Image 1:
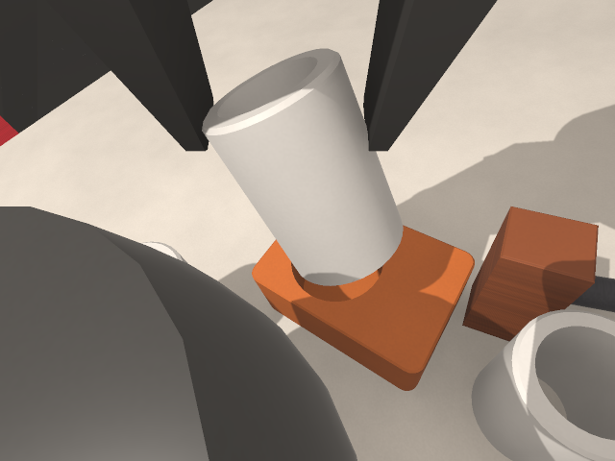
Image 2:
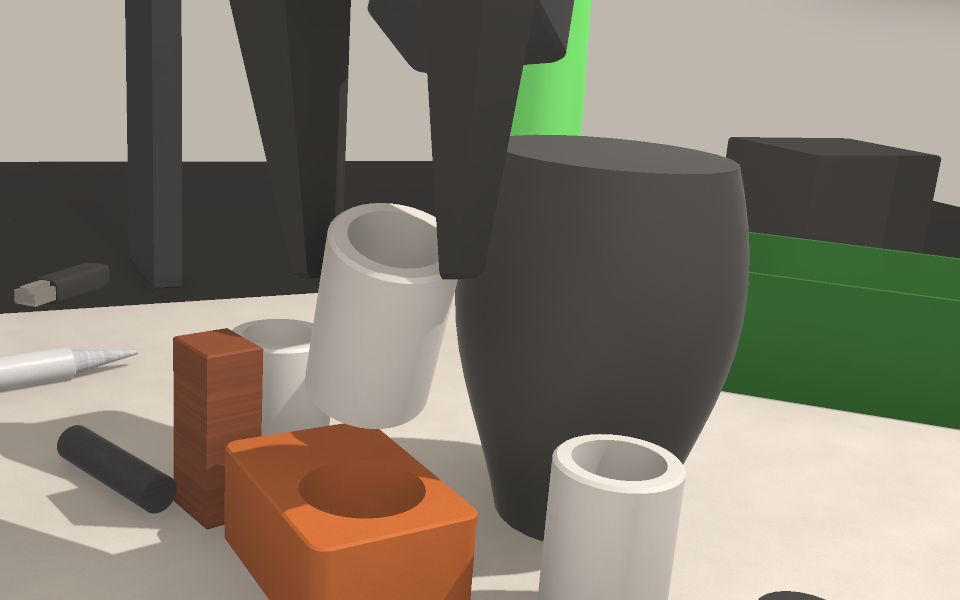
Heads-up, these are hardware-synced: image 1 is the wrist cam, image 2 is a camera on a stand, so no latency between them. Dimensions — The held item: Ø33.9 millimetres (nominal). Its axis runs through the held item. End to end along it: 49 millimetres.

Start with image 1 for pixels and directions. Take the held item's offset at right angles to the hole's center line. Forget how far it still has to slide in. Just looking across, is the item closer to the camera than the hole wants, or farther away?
closer
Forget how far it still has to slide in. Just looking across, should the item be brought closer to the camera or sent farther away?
farther away
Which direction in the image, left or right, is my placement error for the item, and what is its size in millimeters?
Right, 4.0 mm
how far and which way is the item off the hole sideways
4.0 mm right
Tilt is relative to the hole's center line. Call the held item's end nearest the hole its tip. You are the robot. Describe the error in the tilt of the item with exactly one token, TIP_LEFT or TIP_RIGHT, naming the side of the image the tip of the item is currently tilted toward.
TIP_RIGHT
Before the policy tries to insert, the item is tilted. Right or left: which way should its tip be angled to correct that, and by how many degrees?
Left, 14 degrees
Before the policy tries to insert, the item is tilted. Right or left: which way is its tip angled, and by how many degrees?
Right, 14 degrees
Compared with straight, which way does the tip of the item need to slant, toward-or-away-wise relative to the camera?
Away from the camera
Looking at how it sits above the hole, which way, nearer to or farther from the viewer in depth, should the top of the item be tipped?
Toward the viewer
